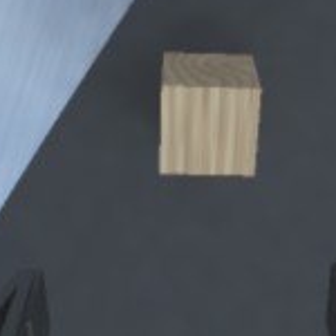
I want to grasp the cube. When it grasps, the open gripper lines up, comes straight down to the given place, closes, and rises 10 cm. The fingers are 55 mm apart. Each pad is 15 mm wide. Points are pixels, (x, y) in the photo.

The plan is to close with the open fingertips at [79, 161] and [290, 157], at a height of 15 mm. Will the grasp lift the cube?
Yes
